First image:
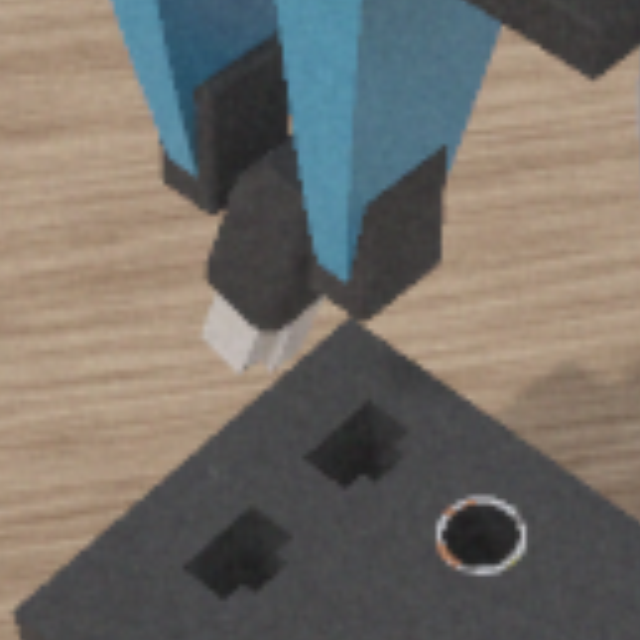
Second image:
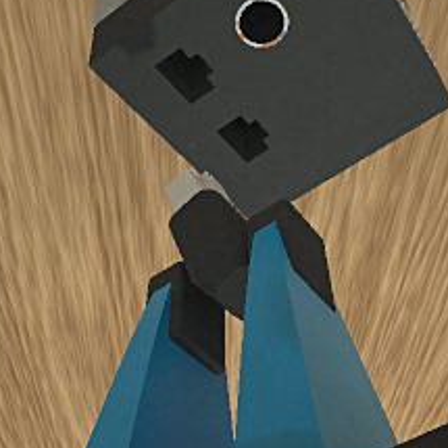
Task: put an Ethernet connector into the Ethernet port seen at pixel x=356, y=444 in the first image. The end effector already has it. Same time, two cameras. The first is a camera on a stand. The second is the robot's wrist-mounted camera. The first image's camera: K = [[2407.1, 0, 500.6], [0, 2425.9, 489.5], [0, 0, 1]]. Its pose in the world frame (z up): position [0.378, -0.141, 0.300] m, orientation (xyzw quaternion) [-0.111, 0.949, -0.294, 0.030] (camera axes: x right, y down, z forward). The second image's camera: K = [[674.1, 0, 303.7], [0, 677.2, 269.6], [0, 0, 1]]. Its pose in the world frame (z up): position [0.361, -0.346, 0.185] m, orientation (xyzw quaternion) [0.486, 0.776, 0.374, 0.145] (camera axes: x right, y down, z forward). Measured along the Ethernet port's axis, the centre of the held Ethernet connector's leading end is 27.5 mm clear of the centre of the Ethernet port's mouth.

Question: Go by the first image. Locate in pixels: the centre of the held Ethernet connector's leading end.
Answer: (253, 329)

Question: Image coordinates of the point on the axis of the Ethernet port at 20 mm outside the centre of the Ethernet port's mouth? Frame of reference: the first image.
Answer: (350, 348)

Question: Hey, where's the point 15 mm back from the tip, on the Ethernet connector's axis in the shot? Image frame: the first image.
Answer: (279, 268)

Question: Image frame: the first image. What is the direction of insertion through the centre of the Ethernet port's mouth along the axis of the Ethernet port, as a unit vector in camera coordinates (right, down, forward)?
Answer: [-0.01, 0.56, 0.83]

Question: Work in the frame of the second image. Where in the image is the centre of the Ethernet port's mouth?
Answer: (185, 77)

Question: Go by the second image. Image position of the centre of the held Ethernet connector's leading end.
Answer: (194, 195)

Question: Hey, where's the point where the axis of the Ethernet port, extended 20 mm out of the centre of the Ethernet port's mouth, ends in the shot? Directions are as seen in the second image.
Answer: (187, 128)

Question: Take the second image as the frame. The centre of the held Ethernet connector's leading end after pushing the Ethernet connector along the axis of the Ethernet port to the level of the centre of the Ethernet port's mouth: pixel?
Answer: (191, 120)

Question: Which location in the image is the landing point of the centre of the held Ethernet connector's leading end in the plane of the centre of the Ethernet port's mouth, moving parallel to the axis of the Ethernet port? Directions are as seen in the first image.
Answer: (270, 463)

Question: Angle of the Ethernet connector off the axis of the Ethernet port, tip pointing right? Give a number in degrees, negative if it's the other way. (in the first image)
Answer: -15

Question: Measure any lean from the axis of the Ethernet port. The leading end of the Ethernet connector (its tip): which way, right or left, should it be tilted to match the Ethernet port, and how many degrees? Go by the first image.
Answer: Right, 15°

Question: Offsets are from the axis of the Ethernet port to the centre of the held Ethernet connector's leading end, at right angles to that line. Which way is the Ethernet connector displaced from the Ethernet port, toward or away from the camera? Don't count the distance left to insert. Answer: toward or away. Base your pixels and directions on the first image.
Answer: toward

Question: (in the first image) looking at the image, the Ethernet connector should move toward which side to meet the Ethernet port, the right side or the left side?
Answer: the right side

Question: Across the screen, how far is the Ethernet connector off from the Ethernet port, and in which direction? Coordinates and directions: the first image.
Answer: 11.3 mm to the left

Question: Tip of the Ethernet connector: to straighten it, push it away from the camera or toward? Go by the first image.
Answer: Toward

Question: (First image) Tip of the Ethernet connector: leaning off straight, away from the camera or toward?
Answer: Away
